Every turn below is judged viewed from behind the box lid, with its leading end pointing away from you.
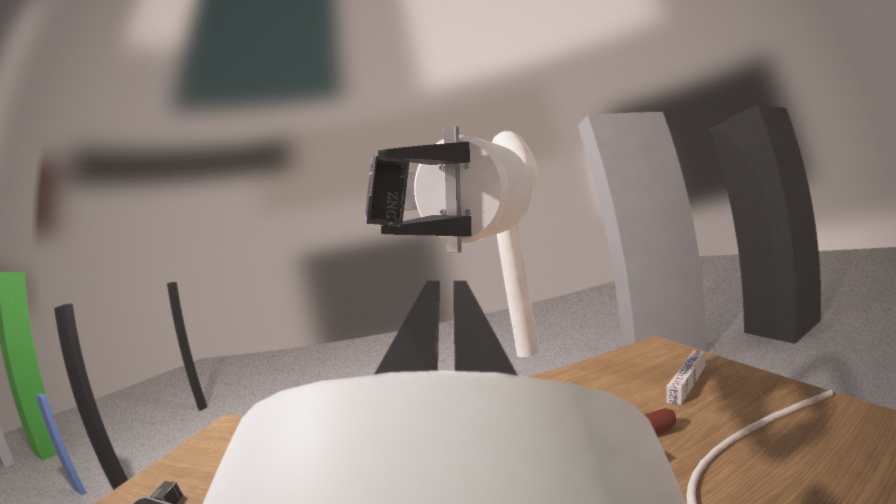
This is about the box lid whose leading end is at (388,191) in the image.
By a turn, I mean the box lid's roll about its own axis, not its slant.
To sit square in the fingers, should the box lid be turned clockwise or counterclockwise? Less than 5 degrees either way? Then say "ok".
Clockwise
